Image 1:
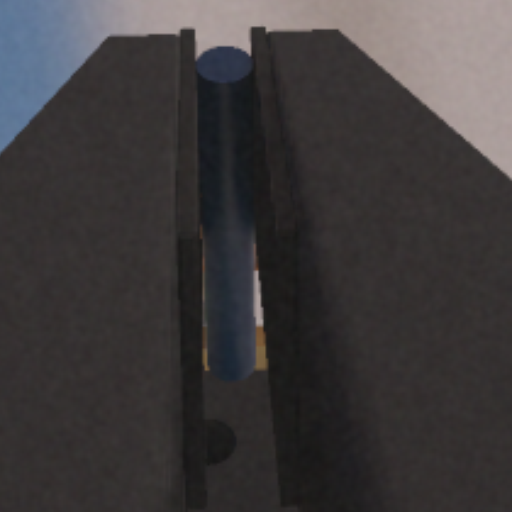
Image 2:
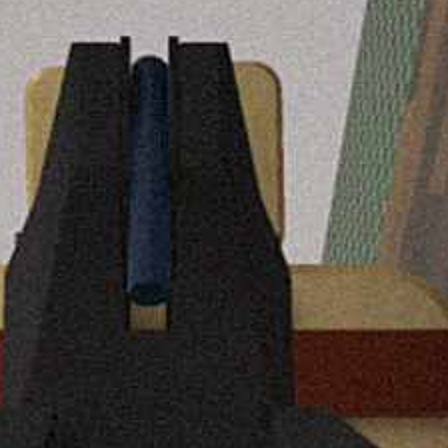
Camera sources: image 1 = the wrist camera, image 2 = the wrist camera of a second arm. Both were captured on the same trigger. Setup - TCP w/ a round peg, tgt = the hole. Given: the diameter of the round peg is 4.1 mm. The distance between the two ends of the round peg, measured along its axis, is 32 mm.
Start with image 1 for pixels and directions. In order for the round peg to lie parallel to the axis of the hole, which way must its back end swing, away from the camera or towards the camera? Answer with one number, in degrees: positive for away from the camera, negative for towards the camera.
1

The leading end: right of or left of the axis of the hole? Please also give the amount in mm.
right, 2 mm

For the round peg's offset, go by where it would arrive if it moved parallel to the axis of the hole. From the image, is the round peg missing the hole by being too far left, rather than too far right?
No
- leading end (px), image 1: [231, 362]
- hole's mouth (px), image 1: [208, 441]
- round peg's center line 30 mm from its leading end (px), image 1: [224, 89]
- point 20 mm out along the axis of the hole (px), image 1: [202, 281]
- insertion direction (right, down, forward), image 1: [0.03, 0.81, 0.59]
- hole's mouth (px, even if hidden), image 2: [172, 380]
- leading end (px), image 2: [149, 294]
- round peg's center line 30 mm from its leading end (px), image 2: [149, 84]
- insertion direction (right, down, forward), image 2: [0.00, 0.85, -0.53]
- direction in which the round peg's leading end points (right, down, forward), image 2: [0.00, 0.84, -0.54]
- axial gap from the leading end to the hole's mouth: 10 mm
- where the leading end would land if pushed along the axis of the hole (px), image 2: [149, 380]
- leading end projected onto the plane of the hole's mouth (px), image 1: [232, 440]
